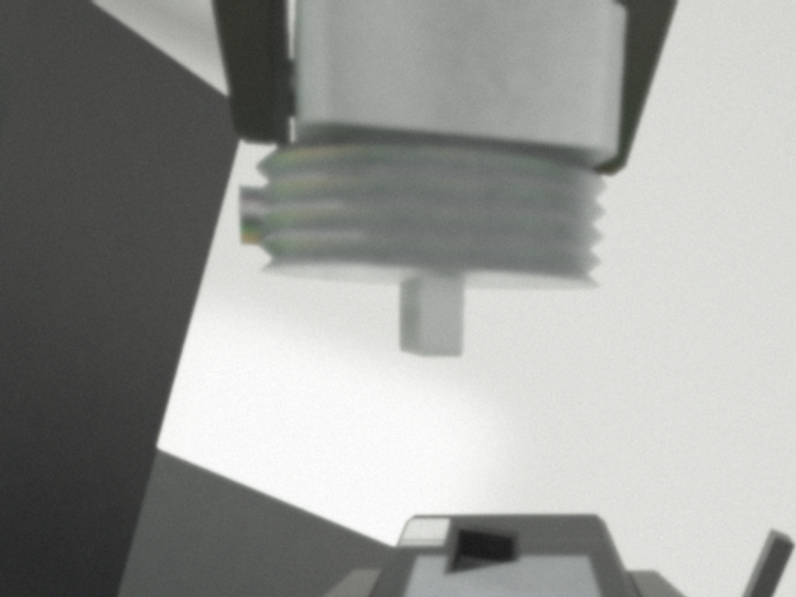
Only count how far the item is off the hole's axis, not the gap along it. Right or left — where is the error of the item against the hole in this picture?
Left

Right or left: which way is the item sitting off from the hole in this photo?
left

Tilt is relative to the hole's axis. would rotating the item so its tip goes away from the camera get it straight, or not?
yes

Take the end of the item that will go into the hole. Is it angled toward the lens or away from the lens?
Toward the lens

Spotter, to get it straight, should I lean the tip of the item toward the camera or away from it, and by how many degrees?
Away from the camera, 2°

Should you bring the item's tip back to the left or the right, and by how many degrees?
The right, 2°

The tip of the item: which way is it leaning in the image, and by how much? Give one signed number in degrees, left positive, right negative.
2°

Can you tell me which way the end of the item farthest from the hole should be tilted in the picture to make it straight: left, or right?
Left
